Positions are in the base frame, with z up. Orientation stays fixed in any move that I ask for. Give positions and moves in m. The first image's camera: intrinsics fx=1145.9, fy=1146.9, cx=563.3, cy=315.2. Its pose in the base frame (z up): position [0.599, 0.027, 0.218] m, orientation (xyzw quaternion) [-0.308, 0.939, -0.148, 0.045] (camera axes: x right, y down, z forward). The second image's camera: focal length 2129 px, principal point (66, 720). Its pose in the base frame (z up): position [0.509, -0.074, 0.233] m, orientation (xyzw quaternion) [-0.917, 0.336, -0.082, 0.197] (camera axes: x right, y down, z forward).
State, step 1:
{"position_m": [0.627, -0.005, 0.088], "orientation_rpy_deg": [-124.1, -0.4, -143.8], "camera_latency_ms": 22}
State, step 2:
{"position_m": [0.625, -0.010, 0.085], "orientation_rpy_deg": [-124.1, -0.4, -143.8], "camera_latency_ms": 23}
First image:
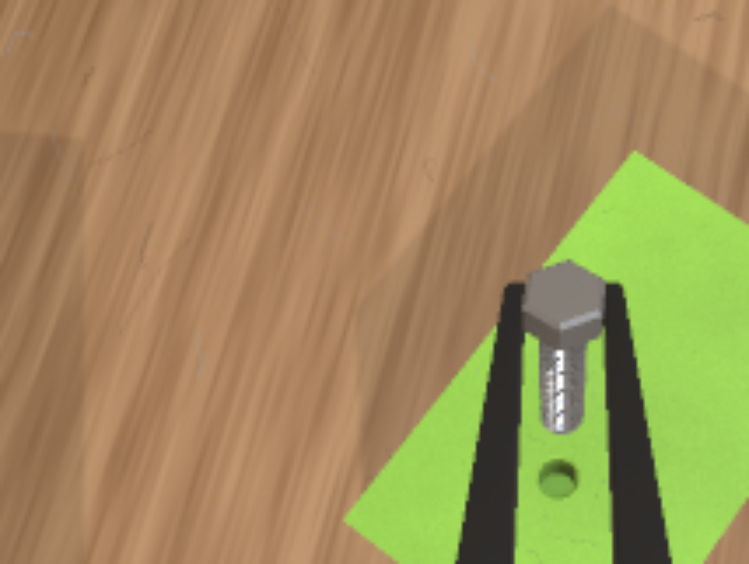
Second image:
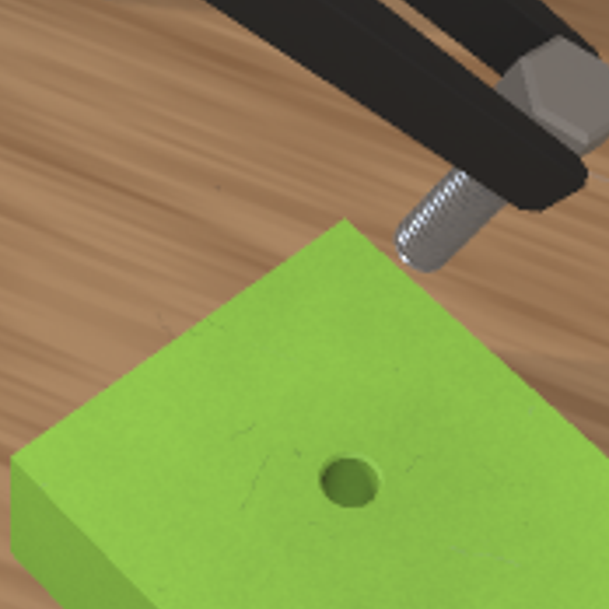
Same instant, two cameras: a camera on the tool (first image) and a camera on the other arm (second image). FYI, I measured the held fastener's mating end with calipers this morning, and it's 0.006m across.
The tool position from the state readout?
[0.625, -0.010, 0.085]
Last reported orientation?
[-124.1, -0.4, -143.8]
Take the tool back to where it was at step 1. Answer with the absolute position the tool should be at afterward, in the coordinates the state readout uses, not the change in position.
[0.627, -0.005, 0.088]
